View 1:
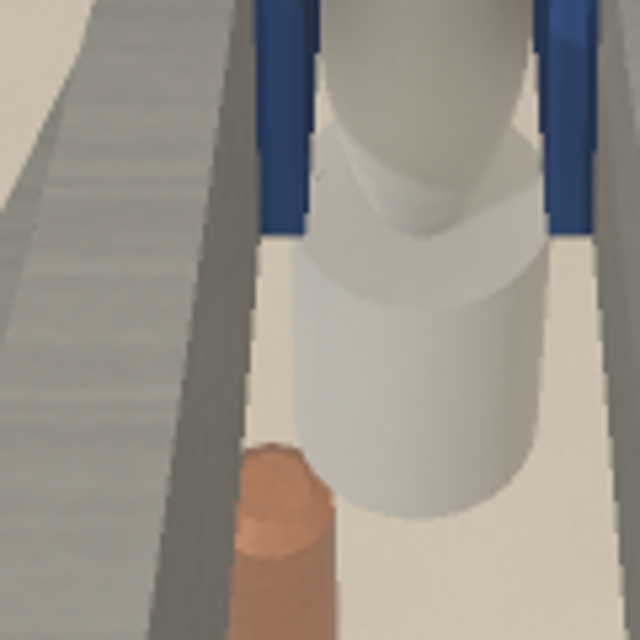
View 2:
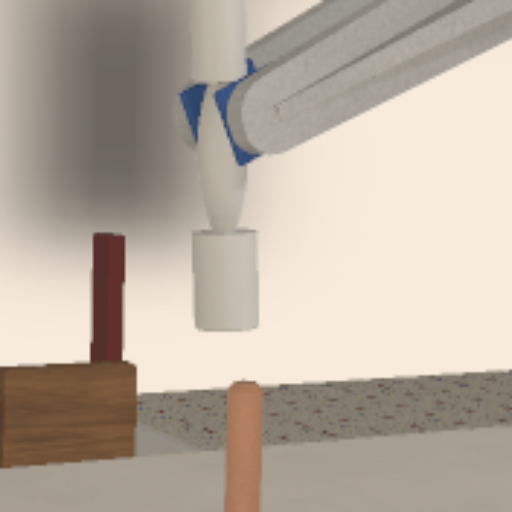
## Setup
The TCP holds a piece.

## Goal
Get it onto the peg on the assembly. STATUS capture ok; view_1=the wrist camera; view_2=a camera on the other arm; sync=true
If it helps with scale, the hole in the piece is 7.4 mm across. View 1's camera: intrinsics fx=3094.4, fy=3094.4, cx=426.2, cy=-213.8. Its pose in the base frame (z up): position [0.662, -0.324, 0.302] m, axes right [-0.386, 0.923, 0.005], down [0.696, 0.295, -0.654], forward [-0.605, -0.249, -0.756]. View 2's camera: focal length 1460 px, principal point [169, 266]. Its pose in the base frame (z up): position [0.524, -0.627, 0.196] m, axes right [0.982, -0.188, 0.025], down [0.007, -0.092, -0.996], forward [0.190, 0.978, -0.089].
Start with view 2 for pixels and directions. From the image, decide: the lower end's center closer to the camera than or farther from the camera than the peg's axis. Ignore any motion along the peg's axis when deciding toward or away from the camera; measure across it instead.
Farther

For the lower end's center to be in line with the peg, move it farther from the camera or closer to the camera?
Closer

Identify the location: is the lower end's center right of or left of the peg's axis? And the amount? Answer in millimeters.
Left, 3.9 mm

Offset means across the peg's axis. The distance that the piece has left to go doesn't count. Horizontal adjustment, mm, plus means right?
3.9 mm

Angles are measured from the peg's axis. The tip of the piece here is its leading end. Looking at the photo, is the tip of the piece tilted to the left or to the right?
To the right.

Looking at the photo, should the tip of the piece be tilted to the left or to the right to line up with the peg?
To the left.

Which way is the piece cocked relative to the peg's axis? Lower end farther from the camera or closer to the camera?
Farther

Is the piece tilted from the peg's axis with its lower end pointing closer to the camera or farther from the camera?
Farther
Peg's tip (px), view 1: [270, 488]
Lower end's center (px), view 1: [415, 415]
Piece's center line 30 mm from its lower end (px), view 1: [424, 42]
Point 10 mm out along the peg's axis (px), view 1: [264, 394]
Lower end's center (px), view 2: [227, 327]
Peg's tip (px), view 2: [246, 382]
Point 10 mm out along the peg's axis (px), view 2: [247, 329]
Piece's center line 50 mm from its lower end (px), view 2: [219, 65]
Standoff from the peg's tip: 9.5 mm
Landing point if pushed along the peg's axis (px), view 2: [225, 375]
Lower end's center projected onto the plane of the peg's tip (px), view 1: [415, 503]
